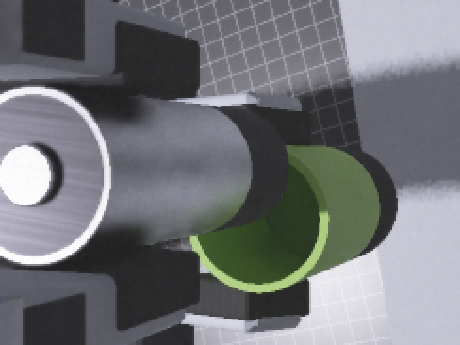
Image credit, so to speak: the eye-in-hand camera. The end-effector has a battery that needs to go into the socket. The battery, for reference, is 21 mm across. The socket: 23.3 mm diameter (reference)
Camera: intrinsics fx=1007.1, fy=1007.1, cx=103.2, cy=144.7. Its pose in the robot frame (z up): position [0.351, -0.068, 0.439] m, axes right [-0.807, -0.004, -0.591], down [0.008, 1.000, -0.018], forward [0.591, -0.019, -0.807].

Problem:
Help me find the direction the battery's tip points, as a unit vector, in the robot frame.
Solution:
[0.16, -0.01, -0.99]

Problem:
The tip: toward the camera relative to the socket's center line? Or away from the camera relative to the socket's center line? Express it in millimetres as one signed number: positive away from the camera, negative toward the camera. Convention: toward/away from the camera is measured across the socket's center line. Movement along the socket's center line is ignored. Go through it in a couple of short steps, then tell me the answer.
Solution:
Tip at (232, 167), socket at (255, 218)
Gap along the axis ≈ 0.9 mm
Pushed straight in, it lands at (234, 167)
Its miss has a component of 14.6 px away from the camera
Scale that way ≈ 5.37 px/mm
Offset = 14.6 / 5.37 = 2.7 mm
Final answer: 2.7

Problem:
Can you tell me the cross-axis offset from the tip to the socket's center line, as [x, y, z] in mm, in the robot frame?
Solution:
[-3.8, 9.1, -0.7]

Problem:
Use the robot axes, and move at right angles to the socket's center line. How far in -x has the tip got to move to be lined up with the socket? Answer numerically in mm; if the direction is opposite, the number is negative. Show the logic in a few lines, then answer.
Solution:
Move down in the image ≈ 9.5 mm, along [-0.12, 0.99, -0.03]
Move away from the camera ≈ -2.7 mm, along [0.98, 0.12, 0.16]
x: 9.5 × -0.12 + -2.7 × 0.98 = -3.8 mm
Final answer: 3.8

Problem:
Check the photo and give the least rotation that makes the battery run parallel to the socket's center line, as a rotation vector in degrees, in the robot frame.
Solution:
[0, 0, 0]

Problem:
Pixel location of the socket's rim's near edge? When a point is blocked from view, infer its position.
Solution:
(319, 212)

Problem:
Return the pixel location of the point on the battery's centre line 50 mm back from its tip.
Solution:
(107, 172)

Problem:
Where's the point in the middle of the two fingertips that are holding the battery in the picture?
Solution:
(135, 171)

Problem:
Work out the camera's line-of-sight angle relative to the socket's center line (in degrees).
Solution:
19°

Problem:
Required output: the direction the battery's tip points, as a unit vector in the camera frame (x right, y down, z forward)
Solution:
[0.45, 0.01, 0.89]

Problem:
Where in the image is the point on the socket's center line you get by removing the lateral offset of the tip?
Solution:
(253, 218)

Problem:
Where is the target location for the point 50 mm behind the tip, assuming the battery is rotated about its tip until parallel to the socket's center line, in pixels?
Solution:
(107, 172)
